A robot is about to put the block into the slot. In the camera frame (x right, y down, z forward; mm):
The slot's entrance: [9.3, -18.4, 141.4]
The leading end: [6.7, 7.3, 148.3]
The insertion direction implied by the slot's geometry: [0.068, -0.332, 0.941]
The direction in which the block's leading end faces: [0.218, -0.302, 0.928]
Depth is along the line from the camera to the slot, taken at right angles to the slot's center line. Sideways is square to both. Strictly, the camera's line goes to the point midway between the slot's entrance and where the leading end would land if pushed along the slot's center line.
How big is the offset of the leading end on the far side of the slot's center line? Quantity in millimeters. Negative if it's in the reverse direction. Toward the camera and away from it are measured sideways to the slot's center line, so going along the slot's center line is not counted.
26.7
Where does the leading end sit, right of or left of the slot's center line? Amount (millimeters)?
Left, 1.6 mm
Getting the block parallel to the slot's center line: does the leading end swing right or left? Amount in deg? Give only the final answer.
Left, 9 deg
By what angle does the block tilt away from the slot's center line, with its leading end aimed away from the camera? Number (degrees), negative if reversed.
1
